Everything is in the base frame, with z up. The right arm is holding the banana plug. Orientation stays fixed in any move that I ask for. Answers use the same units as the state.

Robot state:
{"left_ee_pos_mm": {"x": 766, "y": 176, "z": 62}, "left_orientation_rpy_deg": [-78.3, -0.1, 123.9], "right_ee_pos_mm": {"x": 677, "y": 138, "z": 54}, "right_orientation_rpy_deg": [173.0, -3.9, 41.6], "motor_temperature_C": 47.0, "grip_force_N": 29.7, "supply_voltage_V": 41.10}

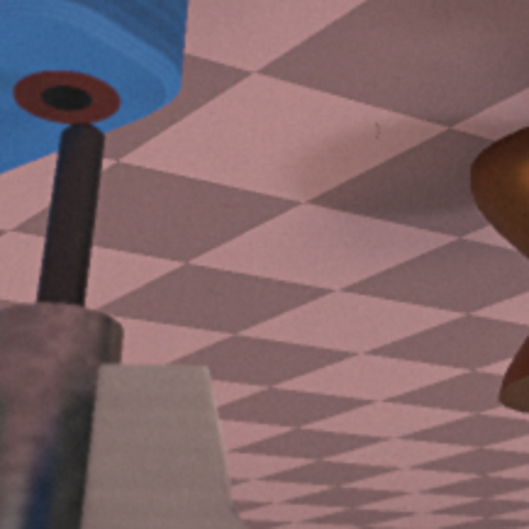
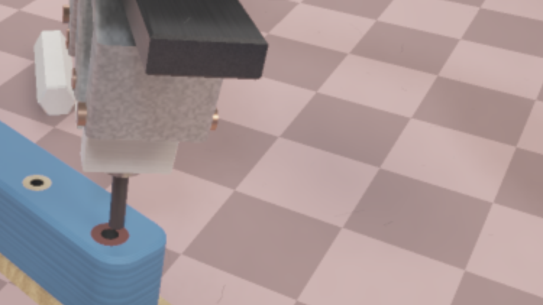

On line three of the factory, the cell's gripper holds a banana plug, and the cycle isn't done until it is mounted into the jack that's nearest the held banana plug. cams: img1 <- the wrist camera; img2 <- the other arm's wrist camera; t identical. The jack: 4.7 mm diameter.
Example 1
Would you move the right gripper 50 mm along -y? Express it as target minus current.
{"x": 0, "y": -50, "z": 0}
